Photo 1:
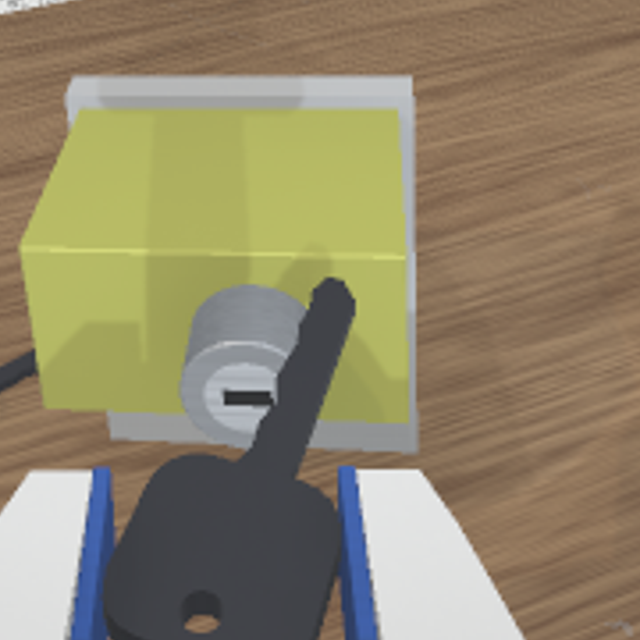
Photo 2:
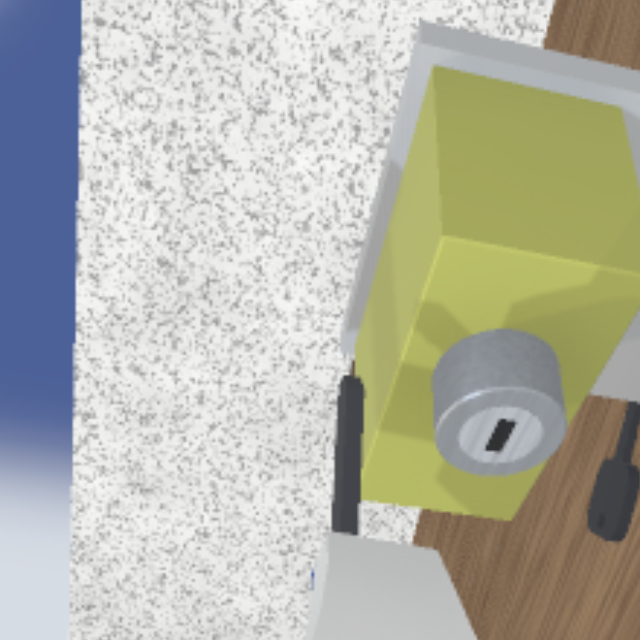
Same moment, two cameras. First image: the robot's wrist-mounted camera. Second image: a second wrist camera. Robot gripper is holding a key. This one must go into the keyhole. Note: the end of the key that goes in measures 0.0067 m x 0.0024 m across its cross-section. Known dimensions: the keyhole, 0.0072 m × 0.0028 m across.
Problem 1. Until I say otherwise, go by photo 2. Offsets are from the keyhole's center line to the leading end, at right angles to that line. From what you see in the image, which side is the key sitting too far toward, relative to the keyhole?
The left
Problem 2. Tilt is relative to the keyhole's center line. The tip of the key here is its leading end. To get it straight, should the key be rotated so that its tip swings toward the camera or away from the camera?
Away from the camera
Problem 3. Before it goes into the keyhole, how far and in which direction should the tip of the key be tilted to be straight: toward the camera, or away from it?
13.6° away from the camera
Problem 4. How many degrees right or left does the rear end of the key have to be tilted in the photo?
3.1° right.
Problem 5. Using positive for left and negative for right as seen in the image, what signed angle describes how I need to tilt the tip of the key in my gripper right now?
3.1°
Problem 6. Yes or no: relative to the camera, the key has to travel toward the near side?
No
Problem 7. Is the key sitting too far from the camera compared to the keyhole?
No
